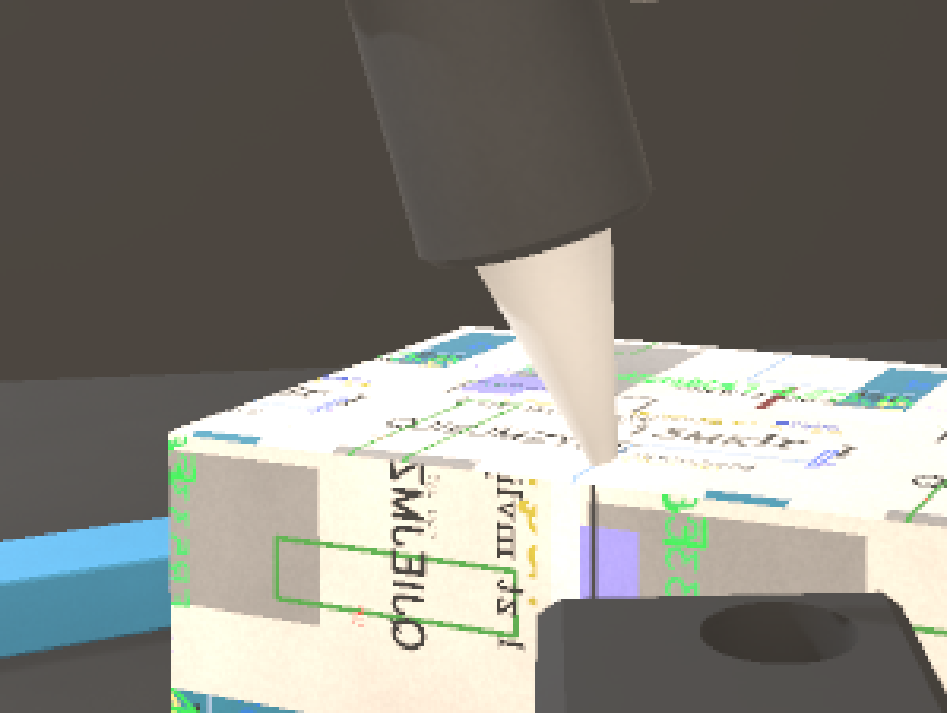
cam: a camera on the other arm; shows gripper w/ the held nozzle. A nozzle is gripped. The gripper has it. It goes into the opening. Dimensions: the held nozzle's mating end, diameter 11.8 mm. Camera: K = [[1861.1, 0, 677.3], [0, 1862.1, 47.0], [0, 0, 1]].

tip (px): (603, 459)
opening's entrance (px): (779, 631)
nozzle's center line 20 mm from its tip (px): (537, 223)
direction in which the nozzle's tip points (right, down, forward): [0.26, 0.96, 0.10]
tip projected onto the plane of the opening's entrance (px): (603, 603)

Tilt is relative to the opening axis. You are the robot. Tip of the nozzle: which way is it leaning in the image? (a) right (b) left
a

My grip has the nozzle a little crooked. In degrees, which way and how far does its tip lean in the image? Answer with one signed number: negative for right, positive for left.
-15°

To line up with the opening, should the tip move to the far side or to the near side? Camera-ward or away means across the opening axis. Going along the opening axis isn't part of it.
near side

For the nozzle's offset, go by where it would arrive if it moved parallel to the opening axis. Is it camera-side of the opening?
No.
